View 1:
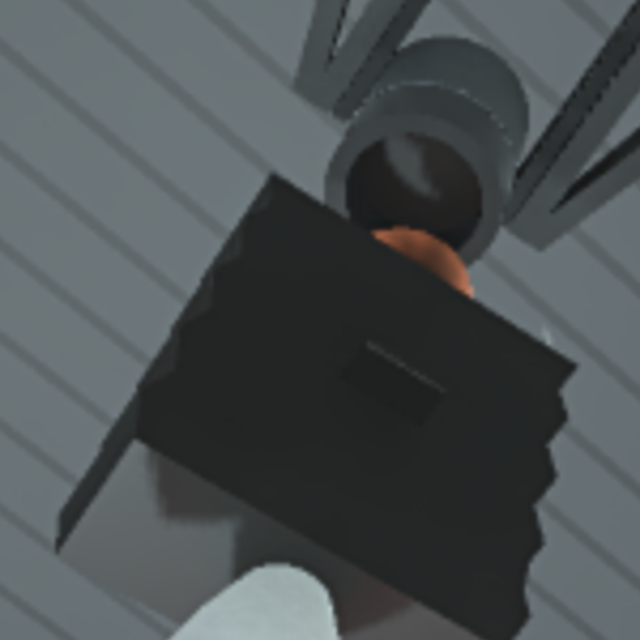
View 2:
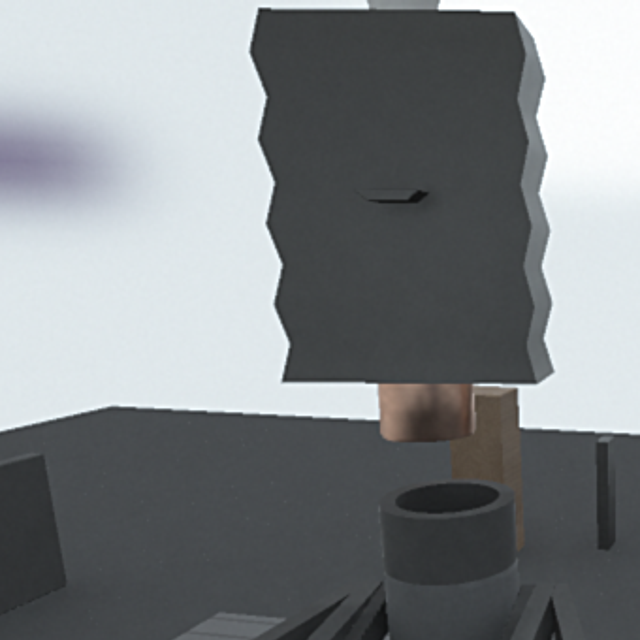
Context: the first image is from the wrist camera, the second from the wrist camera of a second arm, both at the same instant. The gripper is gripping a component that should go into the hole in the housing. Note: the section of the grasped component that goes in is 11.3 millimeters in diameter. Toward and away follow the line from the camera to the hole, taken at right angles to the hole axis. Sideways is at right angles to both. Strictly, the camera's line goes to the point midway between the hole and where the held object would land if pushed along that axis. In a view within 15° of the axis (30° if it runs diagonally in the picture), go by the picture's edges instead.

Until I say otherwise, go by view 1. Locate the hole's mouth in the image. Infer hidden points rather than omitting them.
(413, 198)
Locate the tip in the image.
(406, 285)
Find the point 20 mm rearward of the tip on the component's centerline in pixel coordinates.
(362, 399)
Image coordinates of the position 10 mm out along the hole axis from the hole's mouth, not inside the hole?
(395, 242)
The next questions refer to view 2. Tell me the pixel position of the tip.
(429, 434)
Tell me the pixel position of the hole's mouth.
(448, 497)
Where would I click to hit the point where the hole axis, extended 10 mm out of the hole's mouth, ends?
(443, 416)
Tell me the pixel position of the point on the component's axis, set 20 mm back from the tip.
(419, 269)
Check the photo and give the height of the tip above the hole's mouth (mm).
6.8
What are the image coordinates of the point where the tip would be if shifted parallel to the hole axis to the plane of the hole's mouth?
(432, 486)
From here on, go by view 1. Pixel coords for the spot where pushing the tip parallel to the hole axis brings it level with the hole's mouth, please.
(418, 254)
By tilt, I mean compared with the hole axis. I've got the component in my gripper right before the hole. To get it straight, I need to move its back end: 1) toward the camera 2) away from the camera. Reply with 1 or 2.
1
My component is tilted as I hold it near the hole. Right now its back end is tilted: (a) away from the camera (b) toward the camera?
a
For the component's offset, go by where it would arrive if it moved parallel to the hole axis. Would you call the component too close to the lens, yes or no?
No
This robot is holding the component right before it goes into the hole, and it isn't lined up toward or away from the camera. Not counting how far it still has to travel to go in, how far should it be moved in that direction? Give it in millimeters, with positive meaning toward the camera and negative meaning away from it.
+4.9 mm
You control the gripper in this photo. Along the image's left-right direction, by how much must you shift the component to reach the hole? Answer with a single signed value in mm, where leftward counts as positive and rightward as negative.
+2.2 mm
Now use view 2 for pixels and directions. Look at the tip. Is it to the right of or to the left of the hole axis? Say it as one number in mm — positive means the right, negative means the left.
-1.7
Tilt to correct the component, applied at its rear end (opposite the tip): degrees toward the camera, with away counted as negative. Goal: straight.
3°
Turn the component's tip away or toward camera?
away
